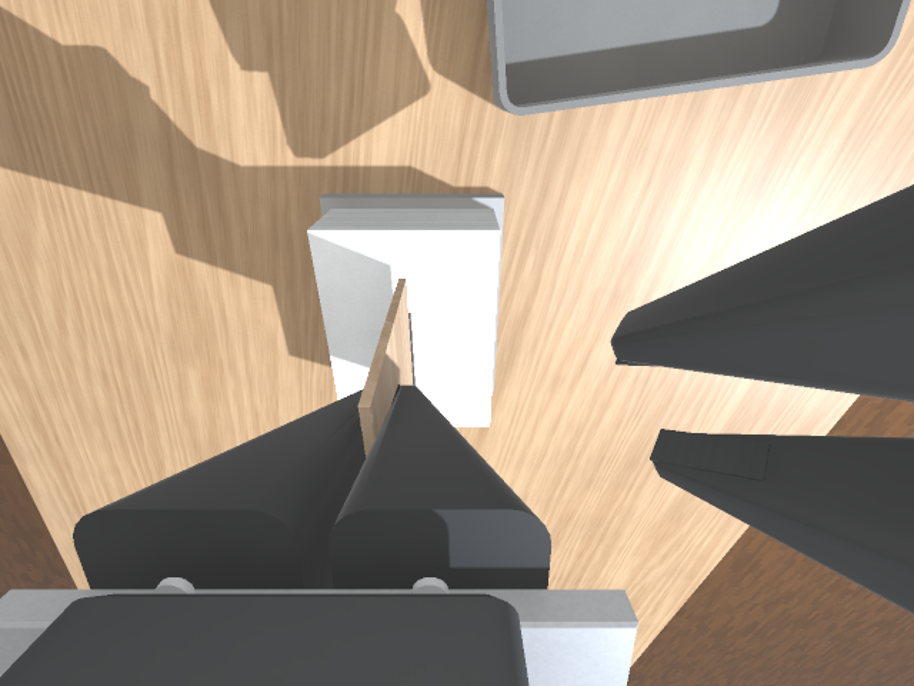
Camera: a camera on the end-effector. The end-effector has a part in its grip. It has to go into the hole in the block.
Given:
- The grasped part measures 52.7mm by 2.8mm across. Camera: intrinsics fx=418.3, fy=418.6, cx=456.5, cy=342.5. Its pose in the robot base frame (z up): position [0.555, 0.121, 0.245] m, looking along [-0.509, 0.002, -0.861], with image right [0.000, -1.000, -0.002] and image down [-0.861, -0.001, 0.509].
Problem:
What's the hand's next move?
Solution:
Move the part 4 mm right and 18 mm away from the camera. Then push it straight in.
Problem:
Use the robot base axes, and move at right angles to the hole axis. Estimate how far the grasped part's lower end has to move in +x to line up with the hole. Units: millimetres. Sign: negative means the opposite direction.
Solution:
-18
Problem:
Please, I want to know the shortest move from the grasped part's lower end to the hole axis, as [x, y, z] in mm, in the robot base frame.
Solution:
[-18.4, 0.4, 0.0]
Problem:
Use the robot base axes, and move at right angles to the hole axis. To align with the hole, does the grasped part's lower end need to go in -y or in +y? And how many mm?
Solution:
0 mm
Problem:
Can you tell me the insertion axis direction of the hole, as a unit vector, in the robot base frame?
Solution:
[0.00, 0.00, -1.00]
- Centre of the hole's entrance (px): (410, 366)
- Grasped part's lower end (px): (406, 339)
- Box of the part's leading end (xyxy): [398, 278, 413, 390]
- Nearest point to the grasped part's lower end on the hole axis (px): (408, 375)
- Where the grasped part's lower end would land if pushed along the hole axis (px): (408, 330)
